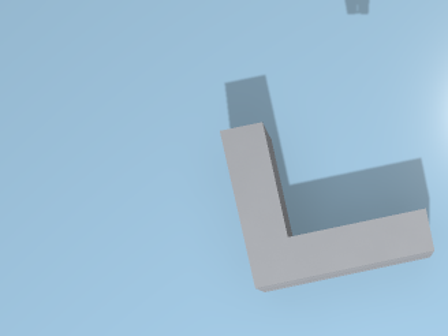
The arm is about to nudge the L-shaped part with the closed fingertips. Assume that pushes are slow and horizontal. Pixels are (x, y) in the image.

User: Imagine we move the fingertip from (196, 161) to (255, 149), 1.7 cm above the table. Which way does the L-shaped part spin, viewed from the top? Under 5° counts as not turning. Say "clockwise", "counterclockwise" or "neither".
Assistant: clockwise
